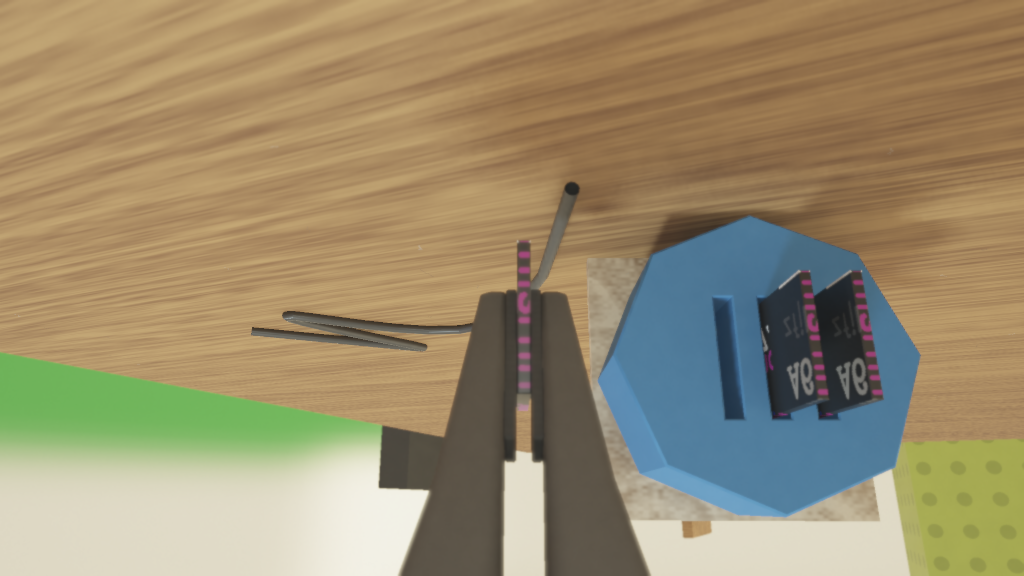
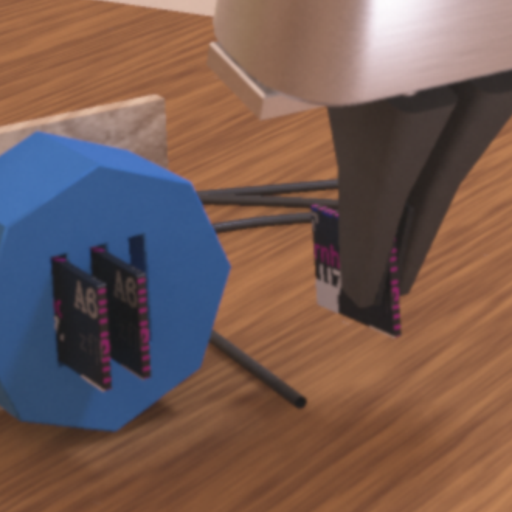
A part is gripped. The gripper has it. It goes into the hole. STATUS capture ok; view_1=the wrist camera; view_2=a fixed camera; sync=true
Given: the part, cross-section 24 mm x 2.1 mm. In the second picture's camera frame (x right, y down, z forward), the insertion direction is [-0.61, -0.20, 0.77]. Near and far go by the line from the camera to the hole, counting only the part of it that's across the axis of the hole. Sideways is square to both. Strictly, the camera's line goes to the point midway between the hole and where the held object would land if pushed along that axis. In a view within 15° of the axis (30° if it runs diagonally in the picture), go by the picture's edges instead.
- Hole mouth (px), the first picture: (728, 355)
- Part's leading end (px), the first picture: (522, 349)
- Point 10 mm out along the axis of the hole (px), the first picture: (744, 344)
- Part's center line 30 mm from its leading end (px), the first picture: (523, 317)
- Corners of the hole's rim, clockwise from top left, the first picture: (713, 297), (731, 297), (745, 418), (725, 418)
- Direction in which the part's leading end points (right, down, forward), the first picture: [0.01, 0.26, 0.97]
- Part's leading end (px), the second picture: (317, 254)
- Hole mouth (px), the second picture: (139, 290)
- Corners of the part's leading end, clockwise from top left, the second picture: (309, 205), (317, 203), (324, 301), (316, 304)
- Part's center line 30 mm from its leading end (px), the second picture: (390, 284)
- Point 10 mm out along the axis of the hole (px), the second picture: (162, 303)
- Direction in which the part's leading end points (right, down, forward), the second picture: [-0.60, -0.15, 0.78]
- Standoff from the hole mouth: 6.5 mm
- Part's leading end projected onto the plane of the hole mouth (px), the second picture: (302, 246)
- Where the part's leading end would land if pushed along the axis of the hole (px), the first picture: (522, 356)
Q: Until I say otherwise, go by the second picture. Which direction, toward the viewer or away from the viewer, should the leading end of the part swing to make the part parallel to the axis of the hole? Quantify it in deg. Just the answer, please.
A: Toward, 2°
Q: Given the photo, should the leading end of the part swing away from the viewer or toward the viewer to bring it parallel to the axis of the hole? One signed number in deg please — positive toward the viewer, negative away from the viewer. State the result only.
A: 2
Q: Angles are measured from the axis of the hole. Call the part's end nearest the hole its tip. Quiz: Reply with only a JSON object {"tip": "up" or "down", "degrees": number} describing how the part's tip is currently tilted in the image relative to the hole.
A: {"tip": "down", "degrees": 2}
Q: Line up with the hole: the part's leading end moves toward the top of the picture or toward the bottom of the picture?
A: Down
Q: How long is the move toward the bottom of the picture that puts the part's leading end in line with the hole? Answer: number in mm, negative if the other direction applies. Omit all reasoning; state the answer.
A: 26.5
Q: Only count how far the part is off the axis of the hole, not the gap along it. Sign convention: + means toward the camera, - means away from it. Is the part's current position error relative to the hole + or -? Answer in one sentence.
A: The error is -.
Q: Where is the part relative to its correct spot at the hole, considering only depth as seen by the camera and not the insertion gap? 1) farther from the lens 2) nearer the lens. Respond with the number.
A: 1
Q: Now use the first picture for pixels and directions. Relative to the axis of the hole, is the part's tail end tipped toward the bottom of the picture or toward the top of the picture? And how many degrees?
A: Down, 3°
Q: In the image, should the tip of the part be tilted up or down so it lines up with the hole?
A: down
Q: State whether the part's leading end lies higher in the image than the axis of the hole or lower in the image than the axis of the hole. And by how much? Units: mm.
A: 0.0 mm
